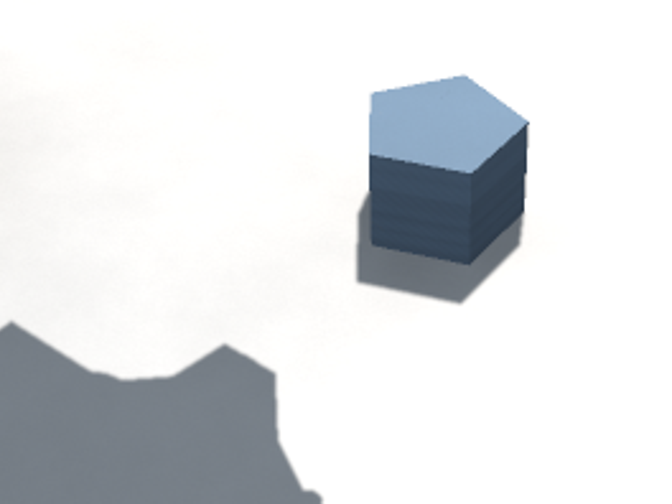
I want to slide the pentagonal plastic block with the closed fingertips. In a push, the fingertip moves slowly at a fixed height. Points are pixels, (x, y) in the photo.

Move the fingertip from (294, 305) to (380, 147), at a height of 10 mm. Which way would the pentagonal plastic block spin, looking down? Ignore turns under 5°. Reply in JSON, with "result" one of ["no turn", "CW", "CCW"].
{"result": "CW"}
